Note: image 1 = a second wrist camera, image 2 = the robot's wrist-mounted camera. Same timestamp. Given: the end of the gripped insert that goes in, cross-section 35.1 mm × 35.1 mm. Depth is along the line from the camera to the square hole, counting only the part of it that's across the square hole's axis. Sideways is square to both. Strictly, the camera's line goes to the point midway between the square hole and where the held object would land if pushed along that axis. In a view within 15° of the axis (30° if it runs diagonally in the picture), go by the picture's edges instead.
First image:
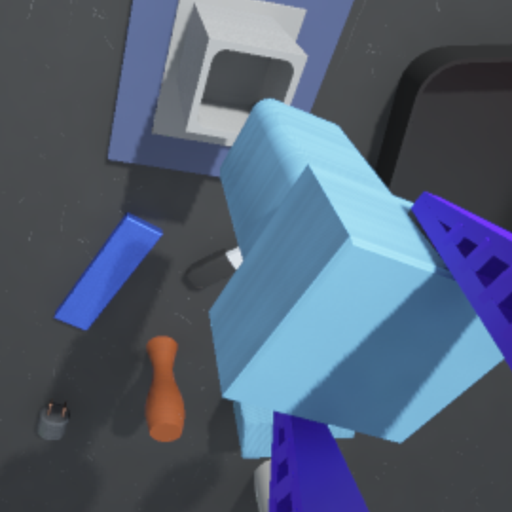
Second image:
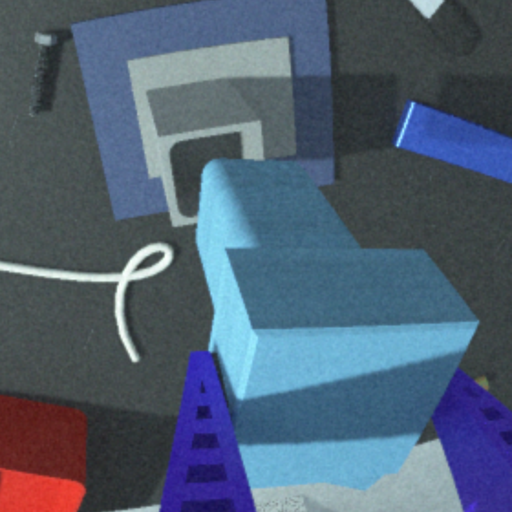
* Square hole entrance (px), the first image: (244, 95)
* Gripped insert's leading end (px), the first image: (279, 154)
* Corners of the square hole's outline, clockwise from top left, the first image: (214, 47), (298, 62), (270, 139), (194, 126)
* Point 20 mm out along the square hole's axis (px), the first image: (253, 114)
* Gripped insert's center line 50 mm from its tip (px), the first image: (320, 237)
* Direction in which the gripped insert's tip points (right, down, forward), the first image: [0.00, -0.56, 0.83]
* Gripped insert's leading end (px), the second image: (249, 207)
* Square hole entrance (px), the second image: (215, 175)
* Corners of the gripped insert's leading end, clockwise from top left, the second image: (203, 157), (306, 161), (289, 251), (194, 251)
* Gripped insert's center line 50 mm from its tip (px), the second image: (291, 296)
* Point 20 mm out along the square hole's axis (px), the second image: (225, 197)
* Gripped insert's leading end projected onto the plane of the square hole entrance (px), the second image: (225, 158)
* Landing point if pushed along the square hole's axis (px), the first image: (256, 108)
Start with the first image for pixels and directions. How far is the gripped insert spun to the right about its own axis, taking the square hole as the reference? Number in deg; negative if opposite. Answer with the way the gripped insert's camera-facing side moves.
12
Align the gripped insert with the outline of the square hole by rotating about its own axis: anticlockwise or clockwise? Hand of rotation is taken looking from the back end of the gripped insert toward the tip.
Anticlockwise
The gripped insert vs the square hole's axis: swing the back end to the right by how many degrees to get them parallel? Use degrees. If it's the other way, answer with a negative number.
0
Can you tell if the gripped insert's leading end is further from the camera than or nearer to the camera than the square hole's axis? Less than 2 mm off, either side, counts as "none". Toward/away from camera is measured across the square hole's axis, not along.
Further
